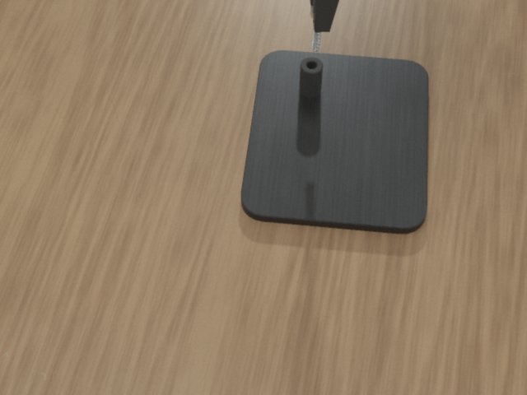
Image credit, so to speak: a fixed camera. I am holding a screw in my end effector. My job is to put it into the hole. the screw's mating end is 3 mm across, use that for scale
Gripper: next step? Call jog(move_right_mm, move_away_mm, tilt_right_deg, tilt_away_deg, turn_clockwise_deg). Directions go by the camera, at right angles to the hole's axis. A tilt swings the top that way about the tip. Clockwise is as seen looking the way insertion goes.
jog(-1.2, -0.9, -2, 1, 0)
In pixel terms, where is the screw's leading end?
[315, 49]
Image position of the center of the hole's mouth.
[311, 64]
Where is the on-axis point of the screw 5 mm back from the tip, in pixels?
[316, 40]
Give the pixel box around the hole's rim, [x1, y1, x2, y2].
[306, 61, 316, 68]
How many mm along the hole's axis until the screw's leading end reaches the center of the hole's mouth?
7.9 mm
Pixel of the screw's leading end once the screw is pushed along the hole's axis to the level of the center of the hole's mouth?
[314, 63]
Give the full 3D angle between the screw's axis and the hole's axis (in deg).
2
